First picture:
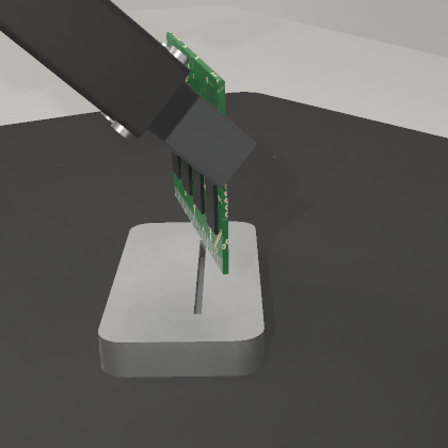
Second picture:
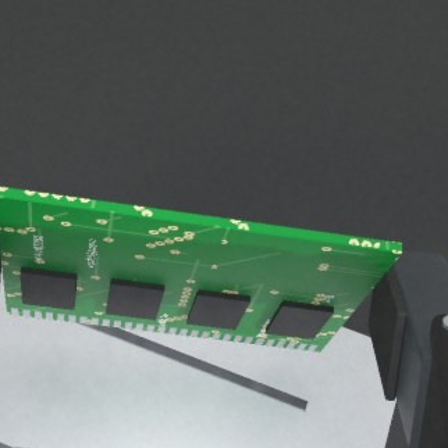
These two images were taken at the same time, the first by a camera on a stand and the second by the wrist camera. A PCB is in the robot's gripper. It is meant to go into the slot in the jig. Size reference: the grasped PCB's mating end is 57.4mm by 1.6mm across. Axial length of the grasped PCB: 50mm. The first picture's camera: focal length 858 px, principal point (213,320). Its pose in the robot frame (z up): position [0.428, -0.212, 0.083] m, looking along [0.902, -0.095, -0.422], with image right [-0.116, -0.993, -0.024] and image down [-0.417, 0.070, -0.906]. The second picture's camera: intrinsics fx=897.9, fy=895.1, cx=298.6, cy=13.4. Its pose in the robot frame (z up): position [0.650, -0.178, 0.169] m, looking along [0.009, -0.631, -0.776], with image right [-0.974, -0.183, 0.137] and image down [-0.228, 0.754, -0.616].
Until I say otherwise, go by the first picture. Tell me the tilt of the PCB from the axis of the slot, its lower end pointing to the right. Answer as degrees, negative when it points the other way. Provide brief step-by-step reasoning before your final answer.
Lower end at (199,231)
50 mm back along its center line: (192,53)
If it were straight, that would be at (193,50)
The difference has a component of 1.2 px to the left
At about 3.84 px/mm, that's 1.2 / 3.84 = 0.3 mm
Its top leans asin(0.3 / 50) = 0° that way
Answer: 0
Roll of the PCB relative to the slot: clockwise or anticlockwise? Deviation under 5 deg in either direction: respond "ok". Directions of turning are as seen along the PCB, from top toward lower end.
anticlockwise
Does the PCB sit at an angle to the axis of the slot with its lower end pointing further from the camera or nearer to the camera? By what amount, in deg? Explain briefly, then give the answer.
If it were straight, the PCB would be seen about 71° from end-on
It's seen about 66° from end-on
Its top leans 71 - 66 = 5° nearer to the camera, so its lower end points further from the camera
Answer: further, 5 deg
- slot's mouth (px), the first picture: (200,273)
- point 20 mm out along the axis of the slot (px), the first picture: (198,207)
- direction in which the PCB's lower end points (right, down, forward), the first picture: [0.03, 0.87, 0.50]
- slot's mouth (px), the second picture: (166,352)
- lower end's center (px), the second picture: (168,329)
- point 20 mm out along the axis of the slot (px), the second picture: (168,315)
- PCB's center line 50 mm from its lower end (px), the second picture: (205,220)
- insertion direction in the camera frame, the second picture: [-0.14, 0.62, 0.78]
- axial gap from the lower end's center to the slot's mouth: 12.9 mm
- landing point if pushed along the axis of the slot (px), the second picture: (166,352)
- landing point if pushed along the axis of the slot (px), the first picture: (200,273)
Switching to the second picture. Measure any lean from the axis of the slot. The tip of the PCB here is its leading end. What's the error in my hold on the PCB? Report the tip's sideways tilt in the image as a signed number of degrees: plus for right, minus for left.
-5°
